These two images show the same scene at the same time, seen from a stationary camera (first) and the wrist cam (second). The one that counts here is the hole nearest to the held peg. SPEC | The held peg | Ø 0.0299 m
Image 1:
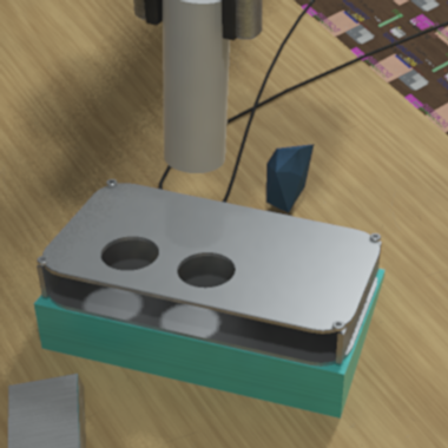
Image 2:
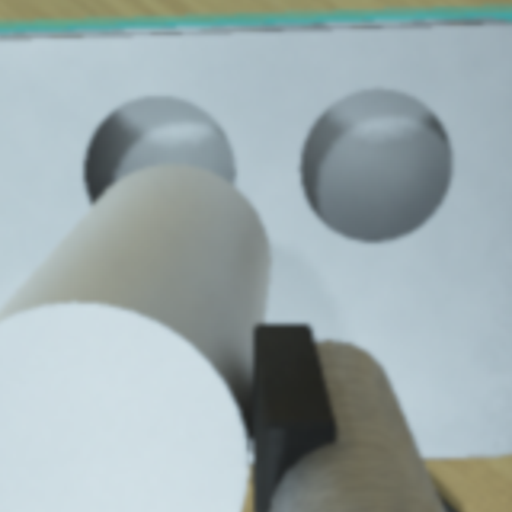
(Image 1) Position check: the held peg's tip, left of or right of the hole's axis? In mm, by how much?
3 mm left
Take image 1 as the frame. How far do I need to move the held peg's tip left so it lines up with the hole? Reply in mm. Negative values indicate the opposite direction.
-3
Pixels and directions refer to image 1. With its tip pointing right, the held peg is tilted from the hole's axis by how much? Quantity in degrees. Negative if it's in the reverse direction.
-3
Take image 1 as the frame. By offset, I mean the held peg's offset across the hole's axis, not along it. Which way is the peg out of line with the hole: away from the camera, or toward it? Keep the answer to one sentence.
It is out of line away from the camera.
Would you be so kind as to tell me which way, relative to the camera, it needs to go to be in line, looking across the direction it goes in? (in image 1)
Toward the camera
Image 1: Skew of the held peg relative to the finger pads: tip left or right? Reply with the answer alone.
Left
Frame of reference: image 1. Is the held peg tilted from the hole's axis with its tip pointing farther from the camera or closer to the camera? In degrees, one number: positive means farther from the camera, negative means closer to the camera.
1
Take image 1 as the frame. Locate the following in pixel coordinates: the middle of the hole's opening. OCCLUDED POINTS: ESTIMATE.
(206, 269)
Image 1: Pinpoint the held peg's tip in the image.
(194, 156)
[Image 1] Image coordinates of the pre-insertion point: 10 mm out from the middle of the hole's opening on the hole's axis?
(205, 254)
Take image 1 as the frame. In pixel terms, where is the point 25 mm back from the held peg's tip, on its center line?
(195, 112)
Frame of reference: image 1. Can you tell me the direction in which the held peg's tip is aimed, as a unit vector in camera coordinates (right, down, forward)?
[-0.14, 0.76, 0.63]
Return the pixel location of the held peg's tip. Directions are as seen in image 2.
(174, 261)
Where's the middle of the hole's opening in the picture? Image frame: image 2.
(159, 173)
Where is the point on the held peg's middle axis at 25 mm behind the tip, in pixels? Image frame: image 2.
(157, 300)
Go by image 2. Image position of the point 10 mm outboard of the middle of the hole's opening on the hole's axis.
(157, 181)
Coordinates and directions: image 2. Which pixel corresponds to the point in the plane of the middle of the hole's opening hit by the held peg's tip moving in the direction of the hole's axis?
(186, 192)
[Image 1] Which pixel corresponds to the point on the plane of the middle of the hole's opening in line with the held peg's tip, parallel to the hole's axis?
(200, 263)
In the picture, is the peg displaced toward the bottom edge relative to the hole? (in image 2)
Yes
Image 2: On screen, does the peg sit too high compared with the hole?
No
